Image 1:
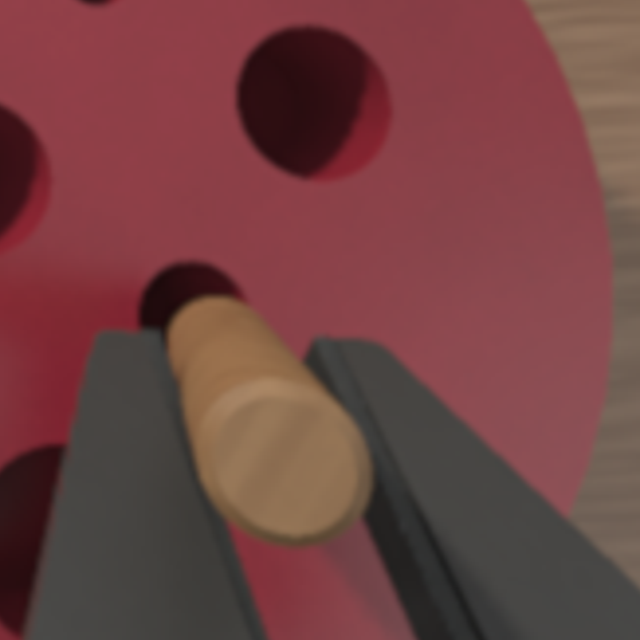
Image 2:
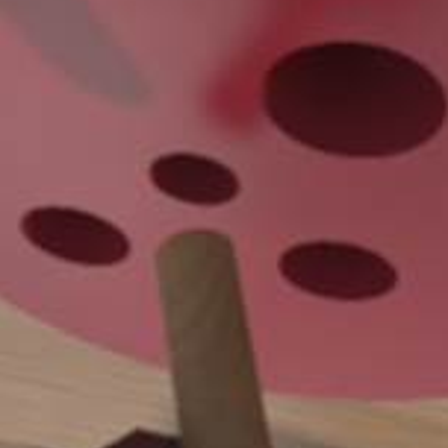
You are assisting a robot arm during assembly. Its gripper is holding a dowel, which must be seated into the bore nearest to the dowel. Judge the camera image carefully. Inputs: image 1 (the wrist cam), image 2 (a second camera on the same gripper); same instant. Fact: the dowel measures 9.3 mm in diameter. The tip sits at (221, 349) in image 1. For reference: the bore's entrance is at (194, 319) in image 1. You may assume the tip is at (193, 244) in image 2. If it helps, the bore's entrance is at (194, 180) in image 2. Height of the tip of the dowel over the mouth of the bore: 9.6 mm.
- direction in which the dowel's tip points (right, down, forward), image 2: [-0.14, -0.85, 0.50]
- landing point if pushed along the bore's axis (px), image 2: (208, 176)
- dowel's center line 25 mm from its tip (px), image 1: (244, 391)
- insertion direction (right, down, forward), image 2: [0.20, -0.82, 0.53]
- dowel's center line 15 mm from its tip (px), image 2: (213, 366)

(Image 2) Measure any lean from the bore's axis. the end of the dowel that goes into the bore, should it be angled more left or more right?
right

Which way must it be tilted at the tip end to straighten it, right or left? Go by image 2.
right

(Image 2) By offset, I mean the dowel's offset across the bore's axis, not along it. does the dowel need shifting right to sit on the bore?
no

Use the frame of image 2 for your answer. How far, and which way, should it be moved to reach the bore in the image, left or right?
1.6 mm left
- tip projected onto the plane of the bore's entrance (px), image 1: (180, 335)
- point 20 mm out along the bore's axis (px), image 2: (159, 326)
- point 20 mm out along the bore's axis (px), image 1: (289, 345)

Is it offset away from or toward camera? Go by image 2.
Toward

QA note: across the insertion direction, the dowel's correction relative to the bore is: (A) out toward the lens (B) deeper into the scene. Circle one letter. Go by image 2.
B

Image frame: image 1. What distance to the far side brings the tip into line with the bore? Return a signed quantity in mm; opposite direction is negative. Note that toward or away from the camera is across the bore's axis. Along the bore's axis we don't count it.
1.1

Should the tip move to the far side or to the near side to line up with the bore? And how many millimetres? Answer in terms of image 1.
far side, 1.1 mm
